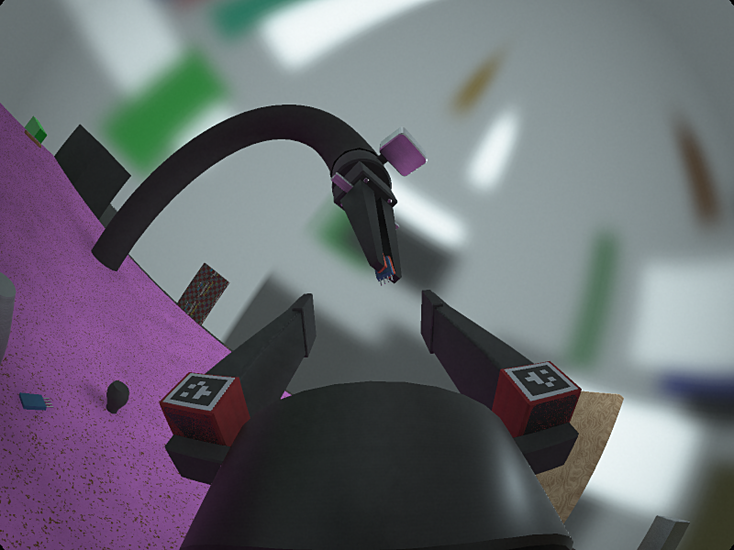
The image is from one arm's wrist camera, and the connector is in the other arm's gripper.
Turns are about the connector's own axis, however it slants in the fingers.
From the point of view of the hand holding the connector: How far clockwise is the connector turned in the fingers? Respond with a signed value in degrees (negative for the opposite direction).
-18.7

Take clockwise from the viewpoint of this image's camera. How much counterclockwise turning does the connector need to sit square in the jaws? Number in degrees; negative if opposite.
+18.7

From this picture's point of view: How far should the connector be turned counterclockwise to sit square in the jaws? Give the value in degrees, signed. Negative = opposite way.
+18.7

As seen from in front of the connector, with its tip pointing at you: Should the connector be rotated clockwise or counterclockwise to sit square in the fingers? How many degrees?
18.7 degrees counterclockwise
